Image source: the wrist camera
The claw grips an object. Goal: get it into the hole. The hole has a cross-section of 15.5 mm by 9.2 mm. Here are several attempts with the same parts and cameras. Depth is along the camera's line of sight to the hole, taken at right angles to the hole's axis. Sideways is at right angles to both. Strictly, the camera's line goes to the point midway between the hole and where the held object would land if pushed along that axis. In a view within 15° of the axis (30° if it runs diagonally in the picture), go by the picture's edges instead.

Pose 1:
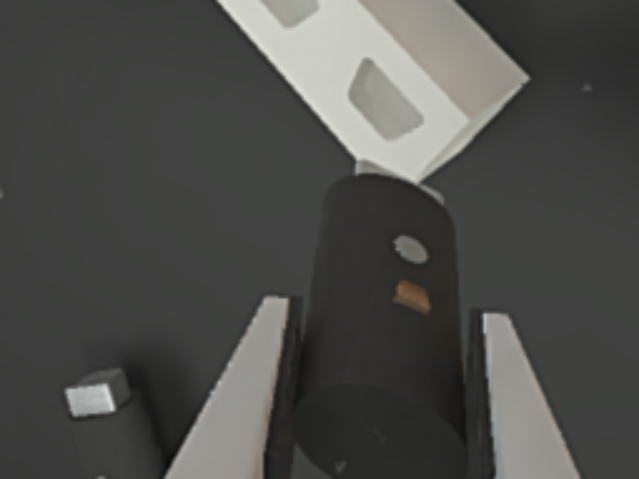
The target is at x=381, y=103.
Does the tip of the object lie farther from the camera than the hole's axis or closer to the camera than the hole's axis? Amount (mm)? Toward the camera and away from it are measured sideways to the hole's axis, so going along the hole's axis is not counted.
3 mm closer

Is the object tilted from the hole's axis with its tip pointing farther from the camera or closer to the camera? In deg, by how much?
14 degrees farther

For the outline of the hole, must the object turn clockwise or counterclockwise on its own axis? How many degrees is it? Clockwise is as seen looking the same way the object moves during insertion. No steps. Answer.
11 degrees clockwise

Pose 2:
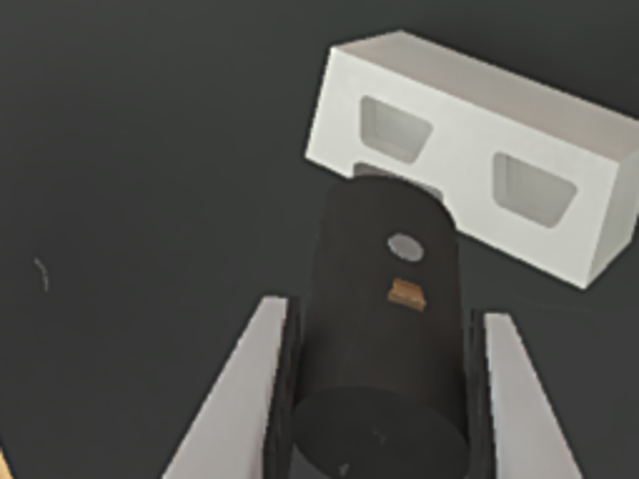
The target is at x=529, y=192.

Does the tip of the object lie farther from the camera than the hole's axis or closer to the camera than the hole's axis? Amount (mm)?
10 mm farther

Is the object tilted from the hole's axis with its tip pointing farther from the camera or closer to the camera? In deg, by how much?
11 degrees farther

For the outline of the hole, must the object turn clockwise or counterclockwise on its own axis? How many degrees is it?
10 degrees counterclockwise

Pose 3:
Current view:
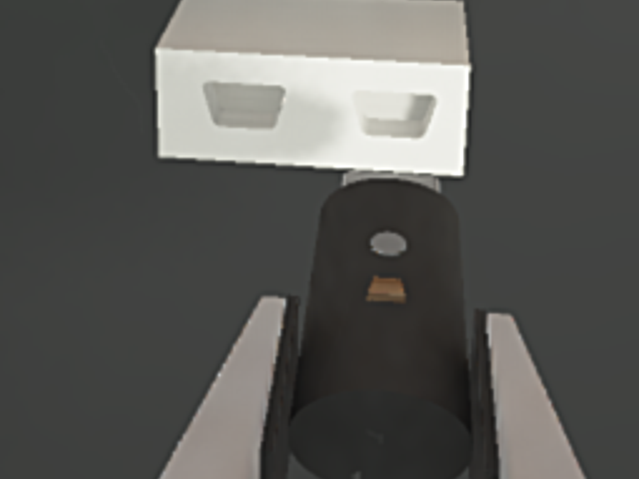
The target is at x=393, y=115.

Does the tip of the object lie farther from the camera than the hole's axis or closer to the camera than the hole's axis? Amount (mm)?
0 mm

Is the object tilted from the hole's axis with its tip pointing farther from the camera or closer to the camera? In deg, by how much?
0 degrees

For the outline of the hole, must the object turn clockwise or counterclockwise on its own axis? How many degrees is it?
0 degrees

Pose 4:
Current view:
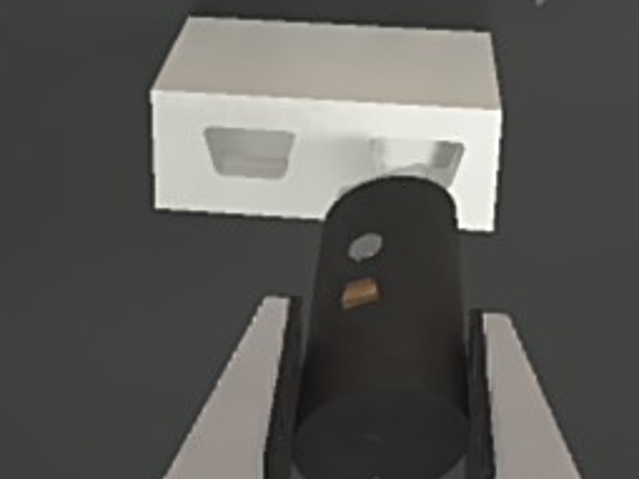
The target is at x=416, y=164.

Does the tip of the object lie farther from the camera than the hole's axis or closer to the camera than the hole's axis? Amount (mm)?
2 mm farther

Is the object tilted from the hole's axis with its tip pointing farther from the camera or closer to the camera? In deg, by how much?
0 degrees

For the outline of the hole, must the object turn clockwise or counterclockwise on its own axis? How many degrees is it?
24 degrees clockwise
